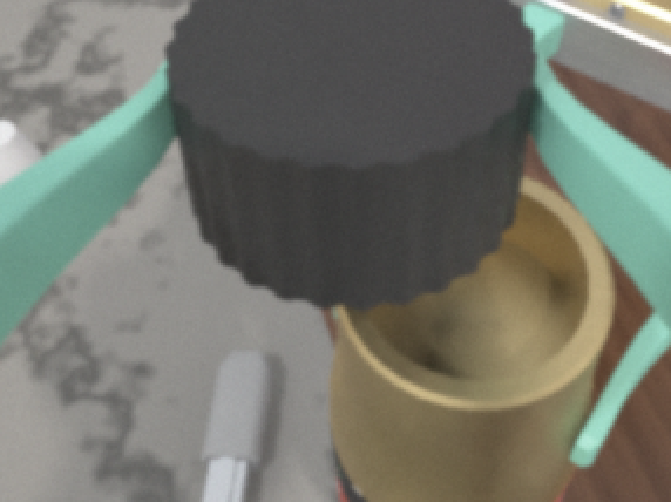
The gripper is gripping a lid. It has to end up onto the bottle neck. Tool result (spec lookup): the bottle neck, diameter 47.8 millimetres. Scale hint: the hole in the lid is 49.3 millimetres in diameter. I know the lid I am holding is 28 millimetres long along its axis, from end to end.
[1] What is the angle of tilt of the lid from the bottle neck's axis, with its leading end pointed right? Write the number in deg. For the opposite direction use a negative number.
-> 0

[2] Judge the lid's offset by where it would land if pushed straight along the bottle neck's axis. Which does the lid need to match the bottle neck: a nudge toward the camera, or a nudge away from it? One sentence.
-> It needs a nudge toward the camera.

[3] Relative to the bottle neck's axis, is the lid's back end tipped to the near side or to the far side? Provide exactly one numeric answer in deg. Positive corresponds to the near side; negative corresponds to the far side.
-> -9

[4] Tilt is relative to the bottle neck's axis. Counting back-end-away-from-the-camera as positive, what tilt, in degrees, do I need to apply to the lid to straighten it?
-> -9 degrees

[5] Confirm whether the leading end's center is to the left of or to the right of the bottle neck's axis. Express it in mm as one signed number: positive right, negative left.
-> -20.2
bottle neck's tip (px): (473, 272)
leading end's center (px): (355, 178)
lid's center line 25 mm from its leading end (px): (351, 56)
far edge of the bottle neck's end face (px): (472, 166)
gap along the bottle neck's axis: 15.9 mm
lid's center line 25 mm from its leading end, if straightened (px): (351, 73)
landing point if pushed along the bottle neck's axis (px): (358, 232)
